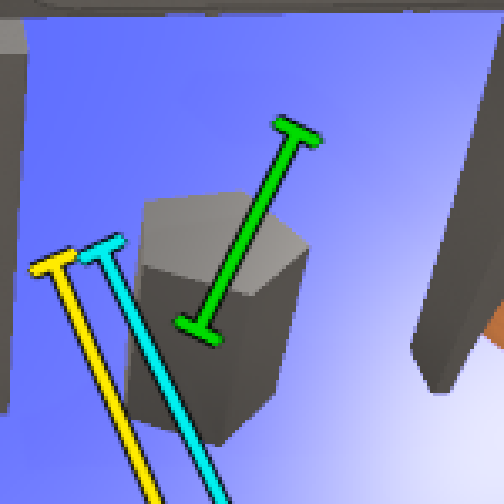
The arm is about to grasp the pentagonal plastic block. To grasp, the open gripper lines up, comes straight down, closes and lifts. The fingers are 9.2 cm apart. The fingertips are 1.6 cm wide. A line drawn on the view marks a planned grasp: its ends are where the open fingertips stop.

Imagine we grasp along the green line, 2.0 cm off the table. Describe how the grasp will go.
A finger hits the pentagonal plastic block on the way in.
